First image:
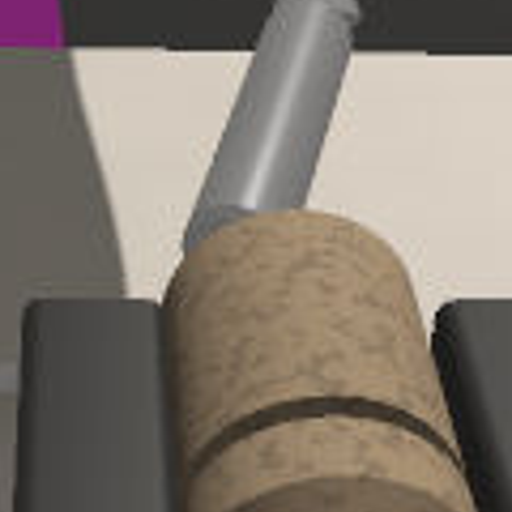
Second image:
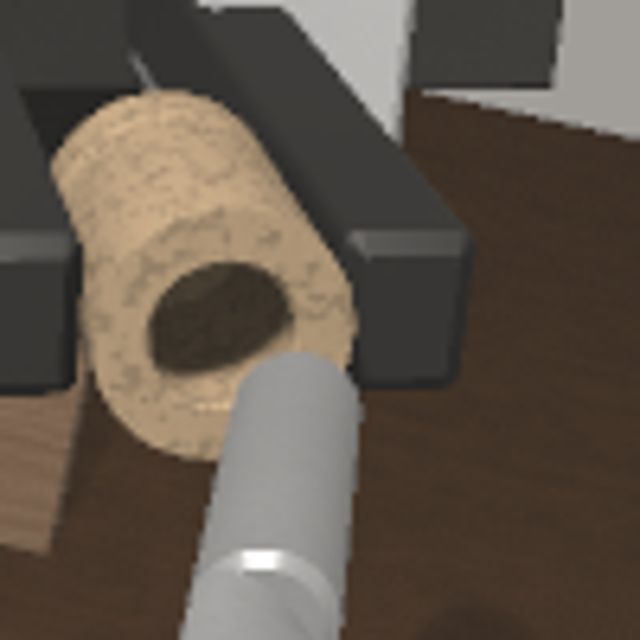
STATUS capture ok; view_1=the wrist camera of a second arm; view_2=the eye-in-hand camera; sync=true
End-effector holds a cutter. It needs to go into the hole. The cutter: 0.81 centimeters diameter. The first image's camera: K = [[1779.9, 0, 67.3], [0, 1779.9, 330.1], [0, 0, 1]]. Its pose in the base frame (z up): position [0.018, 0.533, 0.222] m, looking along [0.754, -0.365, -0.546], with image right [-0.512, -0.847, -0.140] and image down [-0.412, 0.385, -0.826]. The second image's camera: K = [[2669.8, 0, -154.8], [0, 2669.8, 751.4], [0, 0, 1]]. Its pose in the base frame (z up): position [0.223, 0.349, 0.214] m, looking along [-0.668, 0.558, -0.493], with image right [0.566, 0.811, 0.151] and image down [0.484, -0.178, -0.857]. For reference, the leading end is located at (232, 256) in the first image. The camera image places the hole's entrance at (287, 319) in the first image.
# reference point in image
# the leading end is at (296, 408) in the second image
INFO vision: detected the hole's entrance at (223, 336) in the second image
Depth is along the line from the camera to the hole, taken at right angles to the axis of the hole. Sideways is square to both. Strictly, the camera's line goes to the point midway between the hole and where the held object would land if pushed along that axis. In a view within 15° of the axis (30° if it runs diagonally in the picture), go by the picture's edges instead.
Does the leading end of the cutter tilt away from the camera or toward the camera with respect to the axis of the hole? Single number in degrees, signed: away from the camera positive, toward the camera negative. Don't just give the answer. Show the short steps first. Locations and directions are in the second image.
Leading end at (296, 408)
30 mm back along its center line: (268, 586)
If it were straight, that would be at (410, 616)
The difference has a component of 83.0 px toward the camera
At about 16.03 px/mm, that's 83.0 / 16.03 = 5.2 mm
Its back end leans asin(5.2 / 30) = 10° that way, so its leading end points away from the camera
Final answer: 10
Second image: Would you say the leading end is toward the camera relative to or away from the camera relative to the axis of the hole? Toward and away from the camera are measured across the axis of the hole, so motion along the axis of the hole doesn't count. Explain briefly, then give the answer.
The second image: leading end at (296, 408), hole at (223, 336)
The first image: leading end at (232, 256), hole at (287, 319)
Let g be the gap along the axis, d the offset away from the second image's camera, and s the offset to the right in the second image
s ≈ 2.0 mm
In the second image it looks 6.3 mm out along the axis: 0.4 g + 0.92 d - 0.01 s = 6.3
In the first image it looks 5.3 mm out along the axis: 0.57 g - 0.61 d + 0.55 s = 5.3
Solving: g = 10.0 mm, d = 2.5 mm
Final answer: away
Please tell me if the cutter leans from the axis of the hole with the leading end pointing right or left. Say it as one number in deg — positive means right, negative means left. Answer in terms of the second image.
11
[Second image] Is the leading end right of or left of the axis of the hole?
right
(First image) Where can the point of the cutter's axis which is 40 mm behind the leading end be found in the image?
(316, 14)
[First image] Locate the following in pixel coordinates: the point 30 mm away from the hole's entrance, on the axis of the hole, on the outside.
(252, 116)
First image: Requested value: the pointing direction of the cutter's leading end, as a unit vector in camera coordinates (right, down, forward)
[-0.26, 0.59, -0.76]
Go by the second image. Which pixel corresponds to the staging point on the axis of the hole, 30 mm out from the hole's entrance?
(318, 522)
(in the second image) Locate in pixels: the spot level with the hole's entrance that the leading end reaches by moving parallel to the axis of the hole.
(266, 352)
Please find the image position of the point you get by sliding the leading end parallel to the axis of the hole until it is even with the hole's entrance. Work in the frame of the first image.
(242, 332)
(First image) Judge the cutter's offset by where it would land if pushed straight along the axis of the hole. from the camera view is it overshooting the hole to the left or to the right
to the left
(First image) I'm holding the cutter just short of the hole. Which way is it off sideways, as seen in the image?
Left.
